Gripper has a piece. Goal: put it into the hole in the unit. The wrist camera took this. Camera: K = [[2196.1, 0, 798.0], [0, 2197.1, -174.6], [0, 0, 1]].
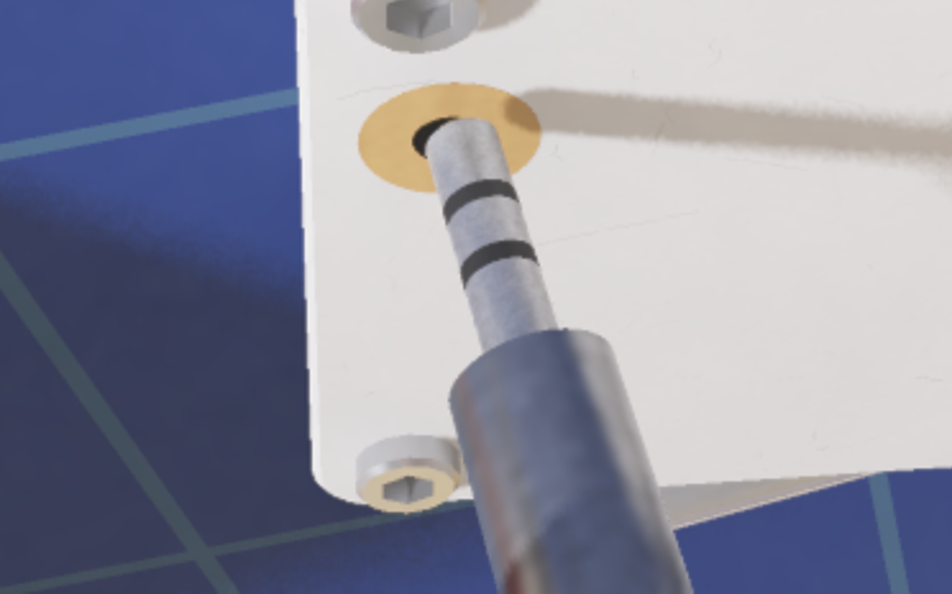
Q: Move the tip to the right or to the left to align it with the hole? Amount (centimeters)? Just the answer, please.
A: 0.05 cm left
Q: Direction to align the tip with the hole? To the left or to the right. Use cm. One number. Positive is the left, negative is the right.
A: 0.05
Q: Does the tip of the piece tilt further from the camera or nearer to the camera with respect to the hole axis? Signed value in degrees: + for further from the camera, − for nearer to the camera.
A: 1
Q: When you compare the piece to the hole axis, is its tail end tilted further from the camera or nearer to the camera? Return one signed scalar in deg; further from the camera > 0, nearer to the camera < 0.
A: -1
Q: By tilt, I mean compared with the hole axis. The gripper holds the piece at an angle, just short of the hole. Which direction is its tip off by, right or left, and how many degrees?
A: Left, 11 degrees
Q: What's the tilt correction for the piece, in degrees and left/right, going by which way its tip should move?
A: 11° right
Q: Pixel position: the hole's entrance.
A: (450, 139)
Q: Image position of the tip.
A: (459, 134)
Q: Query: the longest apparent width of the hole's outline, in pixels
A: 76
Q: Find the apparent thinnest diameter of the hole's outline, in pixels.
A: 45
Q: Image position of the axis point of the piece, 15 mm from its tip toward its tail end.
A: (538, 399)
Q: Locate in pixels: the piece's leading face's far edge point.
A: (460, 149)
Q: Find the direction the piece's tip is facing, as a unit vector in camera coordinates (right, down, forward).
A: [-0.33, -0.67, 0.66]
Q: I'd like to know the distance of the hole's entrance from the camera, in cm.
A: 11.1 cm
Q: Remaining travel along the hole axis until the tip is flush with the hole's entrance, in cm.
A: 0.20 cm
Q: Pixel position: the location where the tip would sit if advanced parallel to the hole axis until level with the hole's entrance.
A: (457, 101)
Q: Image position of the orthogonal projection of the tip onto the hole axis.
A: (451, 171)
